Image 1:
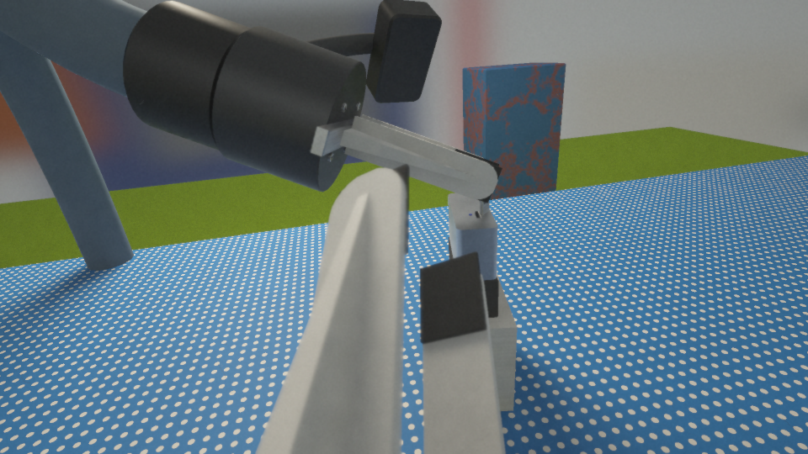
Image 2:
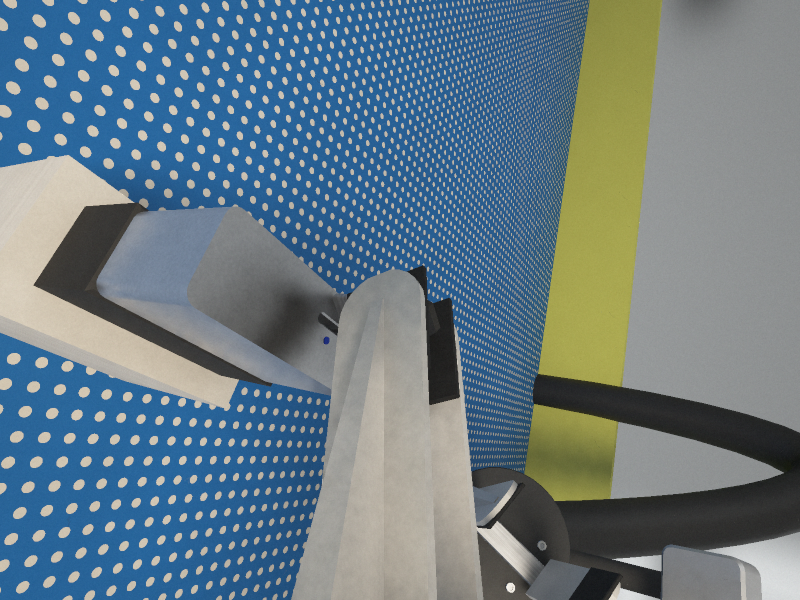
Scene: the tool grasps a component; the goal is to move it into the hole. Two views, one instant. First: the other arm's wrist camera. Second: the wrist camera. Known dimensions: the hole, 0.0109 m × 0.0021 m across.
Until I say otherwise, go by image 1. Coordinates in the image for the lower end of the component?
x=484, y=212
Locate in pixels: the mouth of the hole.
x=477, y=214
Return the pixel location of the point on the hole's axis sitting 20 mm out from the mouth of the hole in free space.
x=477, y=181
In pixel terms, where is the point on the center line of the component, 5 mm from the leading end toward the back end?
x=484, y=204
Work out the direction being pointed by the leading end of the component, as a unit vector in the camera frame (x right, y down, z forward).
[0.08, 0.95, 0.31]
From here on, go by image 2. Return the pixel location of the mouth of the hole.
x=331, y=325
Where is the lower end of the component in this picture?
x=340, y=311
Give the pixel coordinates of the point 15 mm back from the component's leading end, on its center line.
x=385, y=314
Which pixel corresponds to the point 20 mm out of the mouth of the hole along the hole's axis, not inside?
x=396, y=333
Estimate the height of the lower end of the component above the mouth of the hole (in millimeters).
1
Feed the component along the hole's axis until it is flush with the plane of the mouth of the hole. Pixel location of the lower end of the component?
x=337, y=311
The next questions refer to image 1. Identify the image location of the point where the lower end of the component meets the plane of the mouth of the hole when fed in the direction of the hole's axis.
x=484, y=214
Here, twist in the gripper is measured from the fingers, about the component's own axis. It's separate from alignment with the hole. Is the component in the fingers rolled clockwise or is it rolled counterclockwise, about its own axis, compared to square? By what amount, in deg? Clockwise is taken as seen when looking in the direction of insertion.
27° clockwise
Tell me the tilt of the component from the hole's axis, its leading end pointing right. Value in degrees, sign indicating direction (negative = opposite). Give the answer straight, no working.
2
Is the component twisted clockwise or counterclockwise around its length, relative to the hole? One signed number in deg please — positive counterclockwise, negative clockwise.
-31
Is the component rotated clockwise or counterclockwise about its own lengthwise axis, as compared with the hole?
Clockwise
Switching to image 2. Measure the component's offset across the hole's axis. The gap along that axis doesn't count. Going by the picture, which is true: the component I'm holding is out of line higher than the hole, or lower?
higher
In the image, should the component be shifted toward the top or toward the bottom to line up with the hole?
Toward the bottom
